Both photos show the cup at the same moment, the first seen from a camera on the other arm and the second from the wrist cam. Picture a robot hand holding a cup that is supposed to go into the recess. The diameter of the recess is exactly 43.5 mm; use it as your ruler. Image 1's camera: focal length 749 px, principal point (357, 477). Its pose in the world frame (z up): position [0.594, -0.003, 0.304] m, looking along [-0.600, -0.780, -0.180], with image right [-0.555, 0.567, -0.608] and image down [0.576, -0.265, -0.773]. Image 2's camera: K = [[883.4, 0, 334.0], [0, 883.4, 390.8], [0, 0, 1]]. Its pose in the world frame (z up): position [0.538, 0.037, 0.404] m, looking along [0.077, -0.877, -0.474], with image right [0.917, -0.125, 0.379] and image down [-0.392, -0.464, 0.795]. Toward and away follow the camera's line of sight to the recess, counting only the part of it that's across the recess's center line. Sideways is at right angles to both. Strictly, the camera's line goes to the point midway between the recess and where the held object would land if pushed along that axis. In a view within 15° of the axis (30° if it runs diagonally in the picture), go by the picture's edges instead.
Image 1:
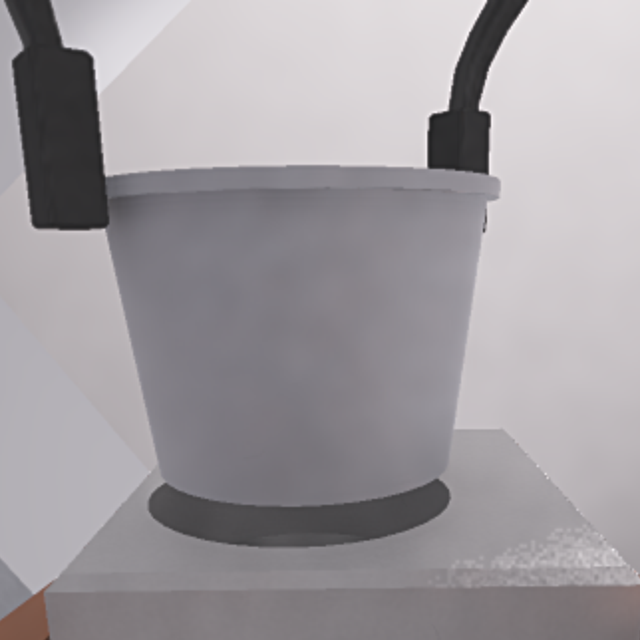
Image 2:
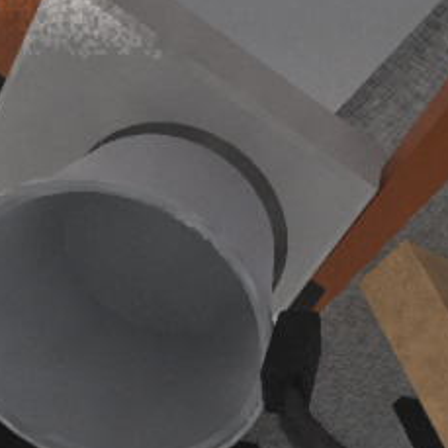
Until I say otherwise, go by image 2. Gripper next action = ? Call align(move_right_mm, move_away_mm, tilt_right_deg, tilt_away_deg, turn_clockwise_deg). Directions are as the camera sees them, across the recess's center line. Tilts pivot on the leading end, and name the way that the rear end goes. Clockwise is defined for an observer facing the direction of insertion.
align(0.9, 0.3, -1, 0, 0)

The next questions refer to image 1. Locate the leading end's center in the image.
(306, 459)

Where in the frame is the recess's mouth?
(301, 491)

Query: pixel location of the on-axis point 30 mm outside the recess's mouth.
(295, 280)

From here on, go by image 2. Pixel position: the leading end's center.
(166, 241)

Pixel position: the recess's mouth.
(176, 234)

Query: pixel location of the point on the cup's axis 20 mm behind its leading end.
(136, 291)

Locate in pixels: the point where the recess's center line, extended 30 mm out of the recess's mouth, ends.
(130, 310)

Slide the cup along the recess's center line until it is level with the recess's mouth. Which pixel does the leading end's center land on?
(172, 231)

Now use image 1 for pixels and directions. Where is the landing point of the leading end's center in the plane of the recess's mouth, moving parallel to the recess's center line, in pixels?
(306, 492)

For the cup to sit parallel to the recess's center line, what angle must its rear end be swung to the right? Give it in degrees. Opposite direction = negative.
+1

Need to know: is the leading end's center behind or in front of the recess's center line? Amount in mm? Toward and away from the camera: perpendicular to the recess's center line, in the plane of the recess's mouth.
0.3 mm in front

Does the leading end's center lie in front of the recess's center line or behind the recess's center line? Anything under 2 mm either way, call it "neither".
neither
